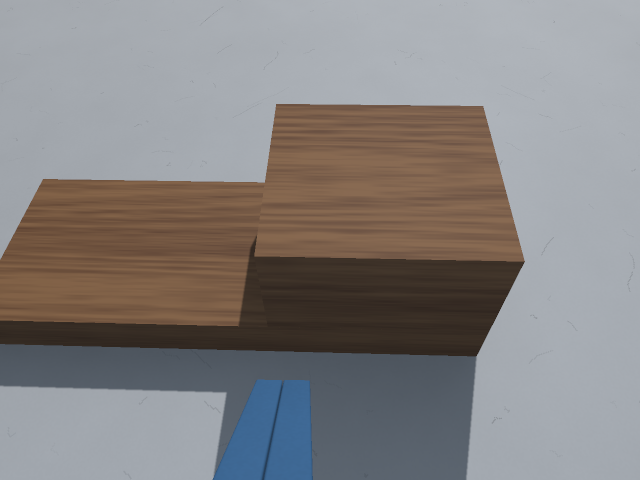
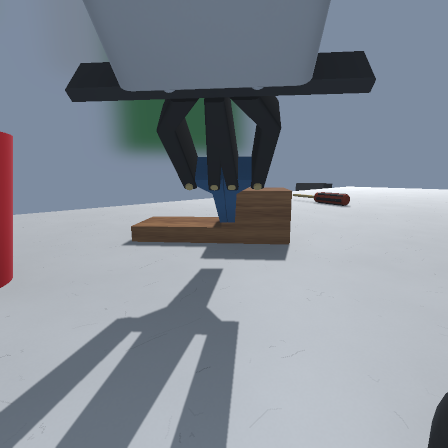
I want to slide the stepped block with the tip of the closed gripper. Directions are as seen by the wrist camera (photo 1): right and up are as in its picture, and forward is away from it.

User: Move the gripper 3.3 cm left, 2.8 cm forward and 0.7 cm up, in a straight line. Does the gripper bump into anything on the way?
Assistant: No.
